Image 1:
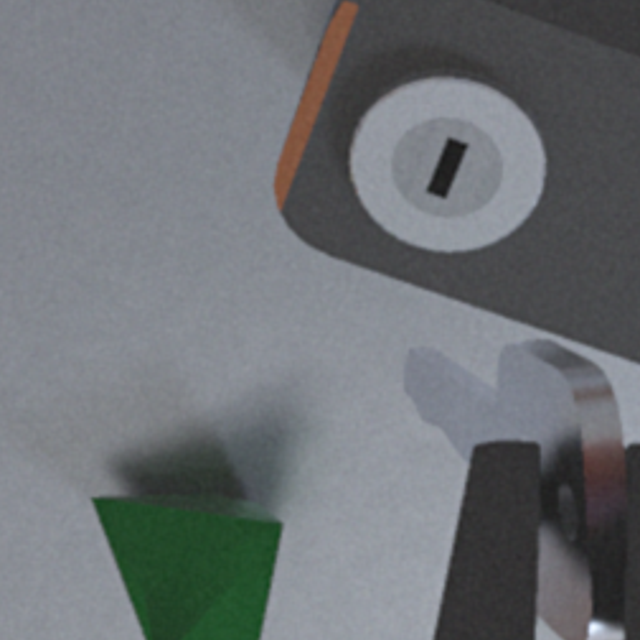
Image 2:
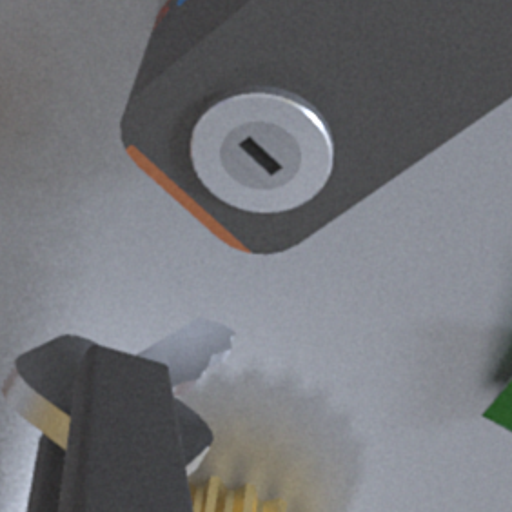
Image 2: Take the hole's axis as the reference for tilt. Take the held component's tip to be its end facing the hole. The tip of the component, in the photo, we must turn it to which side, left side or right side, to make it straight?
left
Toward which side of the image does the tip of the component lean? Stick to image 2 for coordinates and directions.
Right
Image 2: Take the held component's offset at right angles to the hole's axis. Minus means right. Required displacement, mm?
-0.7 mm
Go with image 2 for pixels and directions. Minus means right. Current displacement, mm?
0.7 mm
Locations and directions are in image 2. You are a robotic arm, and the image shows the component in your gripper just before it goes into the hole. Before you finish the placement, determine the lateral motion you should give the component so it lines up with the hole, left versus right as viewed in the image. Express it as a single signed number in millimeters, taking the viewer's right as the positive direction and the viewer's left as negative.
+0.7 mm
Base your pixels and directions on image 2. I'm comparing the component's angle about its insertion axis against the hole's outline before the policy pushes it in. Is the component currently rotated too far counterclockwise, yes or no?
Yes.
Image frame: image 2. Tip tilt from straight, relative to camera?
26.8° away from the camera.
